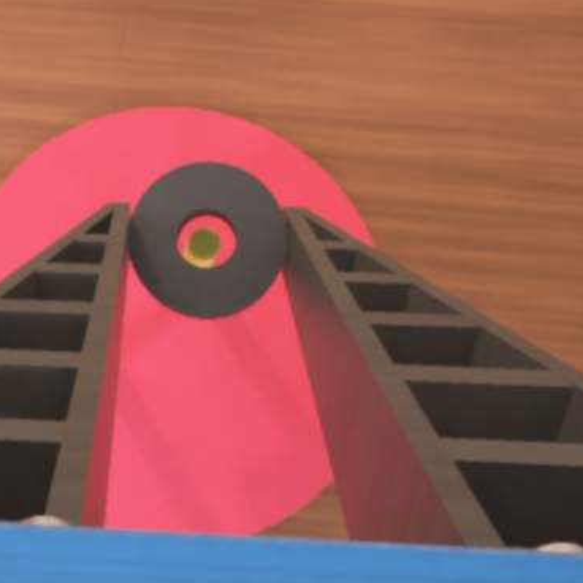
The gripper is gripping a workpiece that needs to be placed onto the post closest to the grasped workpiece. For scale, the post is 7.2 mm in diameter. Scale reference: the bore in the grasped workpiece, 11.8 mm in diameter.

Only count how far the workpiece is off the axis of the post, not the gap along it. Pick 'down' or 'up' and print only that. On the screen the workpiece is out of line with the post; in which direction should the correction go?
up
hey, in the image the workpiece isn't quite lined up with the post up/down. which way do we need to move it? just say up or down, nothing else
up
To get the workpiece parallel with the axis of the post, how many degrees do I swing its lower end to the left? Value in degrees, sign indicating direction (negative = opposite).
5
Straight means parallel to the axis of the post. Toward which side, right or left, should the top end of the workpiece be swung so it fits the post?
right
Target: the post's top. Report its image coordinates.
(204, 243)
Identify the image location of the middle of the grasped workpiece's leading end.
(206, 243)
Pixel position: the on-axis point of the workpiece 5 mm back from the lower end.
(206, 239)
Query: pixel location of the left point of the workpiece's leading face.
(131, 245)
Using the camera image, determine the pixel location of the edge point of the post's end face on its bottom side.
(204, 255)
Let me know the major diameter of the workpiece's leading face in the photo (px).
152
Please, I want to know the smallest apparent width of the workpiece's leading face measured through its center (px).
148
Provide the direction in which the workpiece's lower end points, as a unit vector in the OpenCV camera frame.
[0.14, 0.17, 0.98]
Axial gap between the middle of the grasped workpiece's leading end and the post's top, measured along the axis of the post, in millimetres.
Can't tell exactly when looking along the axis: roughly 0 to 12 mm. A look from the side would settle it.
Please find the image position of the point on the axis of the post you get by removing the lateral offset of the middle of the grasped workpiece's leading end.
(205, 240)
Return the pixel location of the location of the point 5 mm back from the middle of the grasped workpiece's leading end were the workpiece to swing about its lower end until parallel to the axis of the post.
(208, 239)
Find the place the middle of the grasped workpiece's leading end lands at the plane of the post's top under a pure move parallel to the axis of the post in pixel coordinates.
(205, 246)
